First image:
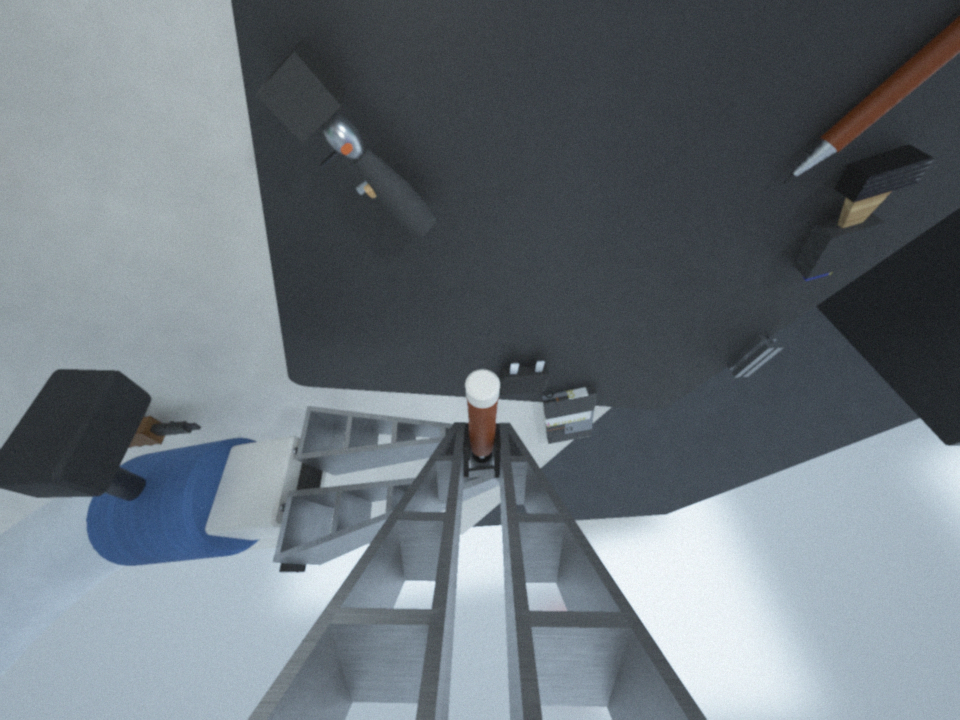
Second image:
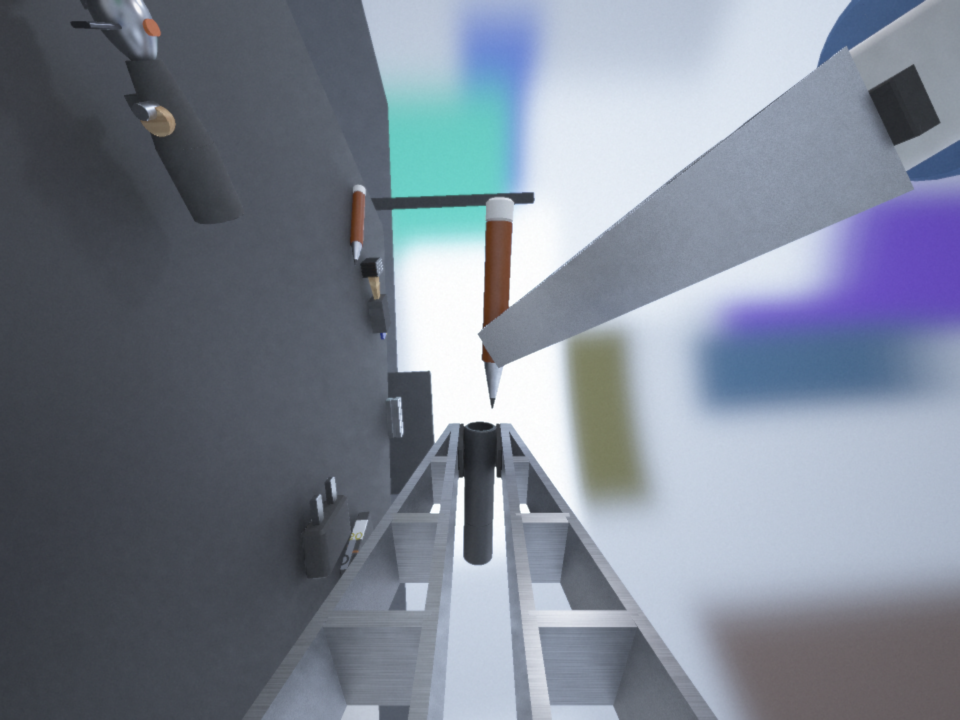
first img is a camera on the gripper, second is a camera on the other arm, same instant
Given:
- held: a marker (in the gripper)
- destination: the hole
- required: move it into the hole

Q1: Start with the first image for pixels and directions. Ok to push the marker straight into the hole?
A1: No. Shift the marker 5 mm further from the camera. Then slide it straight in.
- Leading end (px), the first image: (481, 457)
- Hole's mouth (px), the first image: (481, 452)
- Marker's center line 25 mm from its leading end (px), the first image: (482, 442)
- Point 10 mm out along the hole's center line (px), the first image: (481, 447)
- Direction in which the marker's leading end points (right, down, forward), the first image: [0.00, 0.52, 0.86]
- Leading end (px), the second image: (492, 409)
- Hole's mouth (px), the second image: (480, 426)
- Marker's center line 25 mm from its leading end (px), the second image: (494, 352)
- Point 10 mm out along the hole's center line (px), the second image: (480, 404)
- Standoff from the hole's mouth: 8 mm
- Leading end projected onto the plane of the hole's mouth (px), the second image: (491, 426)
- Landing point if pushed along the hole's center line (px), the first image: (481, 461)
